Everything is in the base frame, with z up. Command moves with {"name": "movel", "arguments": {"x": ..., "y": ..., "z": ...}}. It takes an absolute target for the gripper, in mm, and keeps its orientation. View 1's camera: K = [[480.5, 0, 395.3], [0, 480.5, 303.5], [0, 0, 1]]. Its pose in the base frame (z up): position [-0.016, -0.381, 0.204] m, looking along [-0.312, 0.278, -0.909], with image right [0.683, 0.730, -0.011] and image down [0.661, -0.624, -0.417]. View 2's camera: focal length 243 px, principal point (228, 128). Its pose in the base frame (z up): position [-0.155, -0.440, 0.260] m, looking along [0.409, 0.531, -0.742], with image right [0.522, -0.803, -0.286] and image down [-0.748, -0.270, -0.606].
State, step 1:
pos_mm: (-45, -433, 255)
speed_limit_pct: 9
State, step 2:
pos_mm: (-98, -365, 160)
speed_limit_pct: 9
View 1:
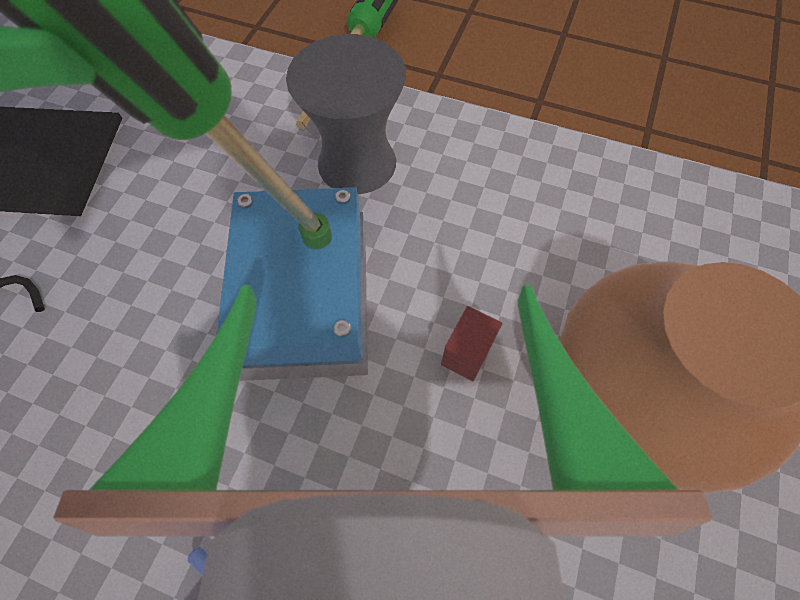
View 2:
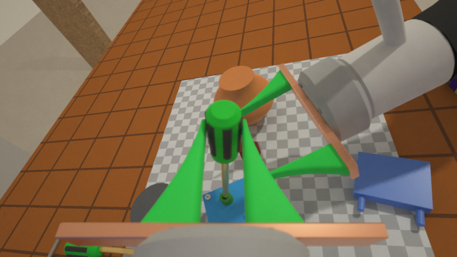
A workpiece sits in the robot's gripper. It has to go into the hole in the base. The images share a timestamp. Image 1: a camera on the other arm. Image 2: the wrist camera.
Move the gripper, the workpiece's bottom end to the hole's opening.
{"name": "movel", "arguments": {"x": -99, "y": -364, "z": 158}}
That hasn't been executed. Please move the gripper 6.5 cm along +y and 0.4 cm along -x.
{"name": "movel", "arguments": {"x": -102, "y": -300, "z": 160}}
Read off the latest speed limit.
9%
